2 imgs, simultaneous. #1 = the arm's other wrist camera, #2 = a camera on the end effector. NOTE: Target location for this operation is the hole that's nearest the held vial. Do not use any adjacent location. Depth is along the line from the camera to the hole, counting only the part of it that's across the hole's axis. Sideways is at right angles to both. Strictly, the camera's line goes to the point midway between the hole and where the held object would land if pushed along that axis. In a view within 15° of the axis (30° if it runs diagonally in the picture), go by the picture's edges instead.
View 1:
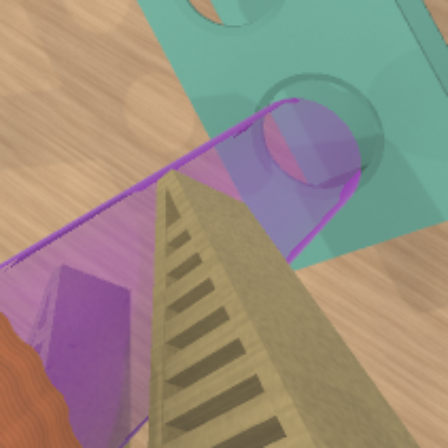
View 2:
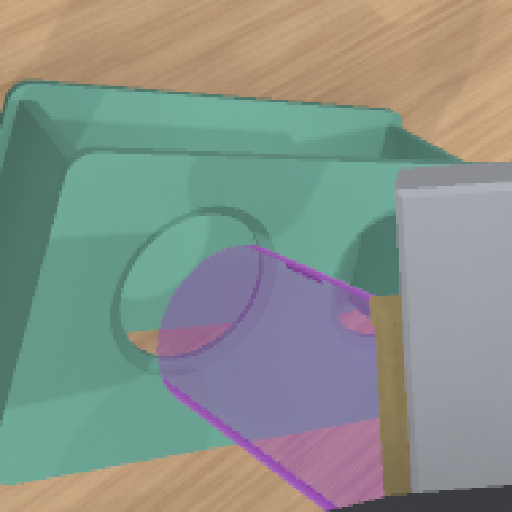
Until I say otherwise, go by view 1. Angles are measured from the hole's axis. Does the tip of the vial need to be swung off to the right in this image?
No.

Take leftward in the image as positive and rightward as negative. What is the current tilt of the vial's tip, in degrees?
-10°

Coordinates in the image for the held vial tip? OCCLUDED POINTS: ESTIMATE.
(303, 155)

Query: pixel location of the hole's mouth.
(315, 136)

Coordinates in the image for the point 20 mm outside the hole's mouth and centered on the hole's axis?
(296, 167)

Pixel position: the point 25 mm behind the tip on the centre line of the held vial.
(250, 198)

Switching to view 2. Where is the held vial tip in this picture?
(227, 322)

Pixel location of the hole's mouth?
(198, 290)

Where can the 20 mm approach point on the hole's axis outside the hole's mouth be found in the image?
(245, 345)

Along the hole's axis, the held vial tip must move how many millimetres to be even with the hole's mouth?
12.6 mm

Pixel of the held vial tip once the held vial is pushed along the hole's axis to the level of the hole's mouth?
(199, 289)

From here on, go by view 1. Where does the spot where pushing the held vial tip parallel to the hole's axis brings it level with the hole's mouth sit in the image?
(315, 136)

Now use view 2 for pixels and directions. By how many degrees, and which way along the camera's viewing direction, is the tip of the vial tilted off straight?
3° away from the camera
